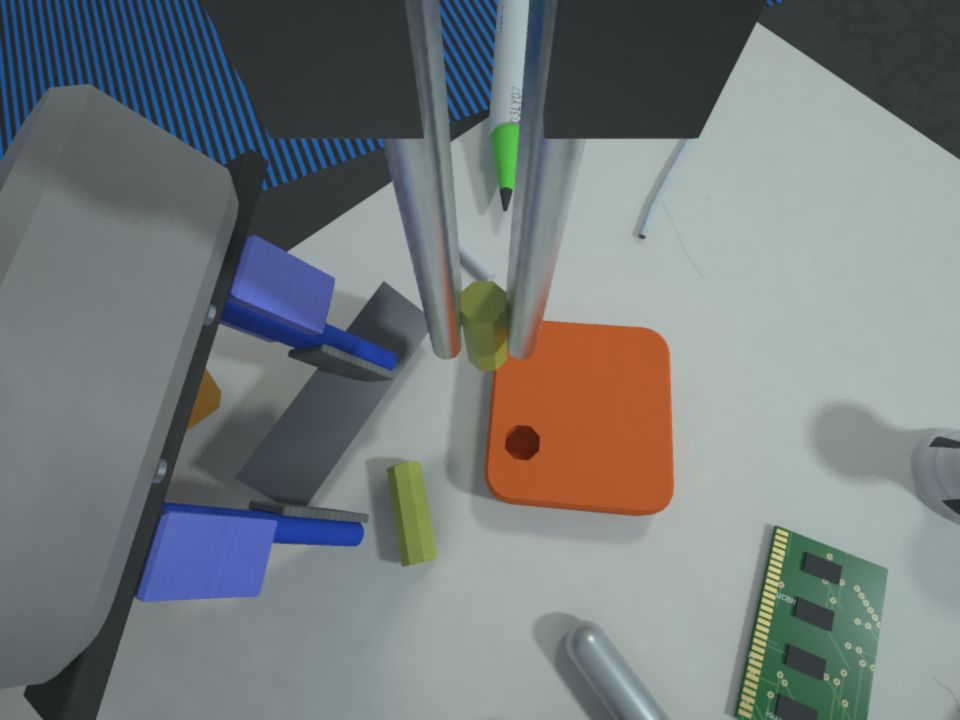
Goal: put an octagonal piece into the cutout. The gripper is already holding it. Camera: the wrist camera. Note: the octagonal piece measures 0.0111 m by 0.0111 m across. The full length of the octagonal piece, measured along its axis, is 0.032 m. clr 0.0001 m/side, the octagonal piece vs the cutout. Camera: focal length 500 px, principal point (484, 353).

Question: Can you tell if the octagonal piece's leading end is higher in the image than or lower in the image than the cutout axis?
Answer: higher
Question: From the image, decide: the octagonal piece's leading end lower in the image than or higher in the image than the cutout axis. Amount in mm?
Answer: 21.5 mm higher
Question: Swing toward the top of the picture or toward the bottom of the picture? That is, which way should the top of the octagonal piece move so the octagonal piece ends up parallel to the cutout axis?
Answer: down
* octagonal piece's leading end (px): (487, 353)
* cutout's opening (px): (522, 442)
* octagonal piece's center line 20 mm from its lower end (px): (485, 323)
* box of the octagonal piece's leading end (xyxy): [468, 336, 506, 371]
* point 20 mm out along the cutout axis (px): (524, 430)
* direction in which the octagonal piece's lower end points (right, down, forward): [0.04, 0.39, 0.92]
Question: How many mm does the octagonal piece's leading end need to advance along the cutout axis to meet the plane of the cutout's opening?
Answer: Unclear from nearly end-on: about 20 to 38 mm. A side view would settle it.
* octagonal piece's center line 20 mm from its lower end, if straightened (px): (484, 327)
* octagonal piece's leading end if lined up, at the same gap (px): (525, 425)
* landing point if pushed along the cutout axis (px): (490, 380)
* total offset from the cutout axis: 23.8 mm
